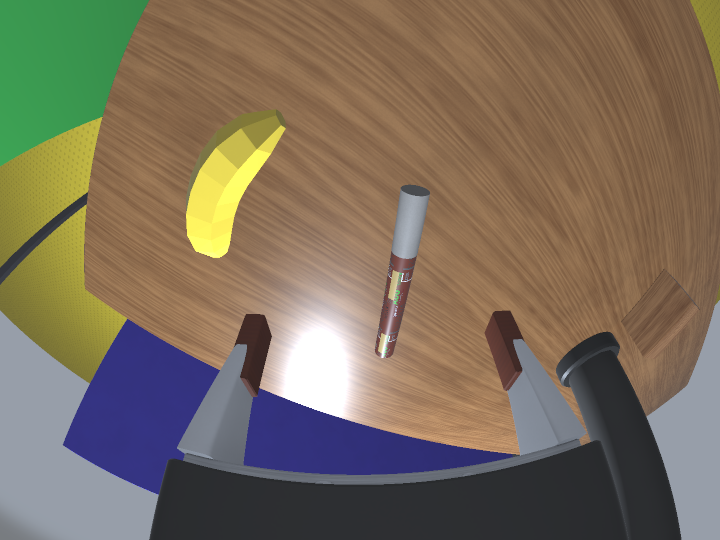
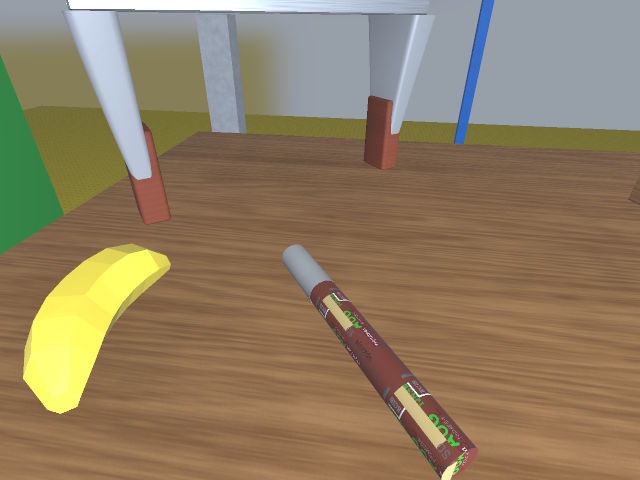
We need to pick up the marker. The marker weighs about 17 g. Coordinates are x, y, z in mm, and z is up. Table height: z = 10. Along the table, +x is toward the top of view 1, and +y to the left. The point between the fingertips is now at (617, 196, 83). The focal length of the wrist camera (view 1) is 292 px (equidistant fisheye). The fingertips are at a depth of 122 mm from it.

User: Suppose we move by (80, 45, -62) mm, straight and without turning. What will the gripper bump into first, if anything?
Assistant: The banana

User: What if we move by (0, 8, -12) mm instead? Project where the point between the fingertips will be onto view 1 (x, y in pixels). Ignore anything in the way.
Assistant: (363, 307)

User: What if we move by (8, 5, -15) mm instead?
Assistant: (367, 290)
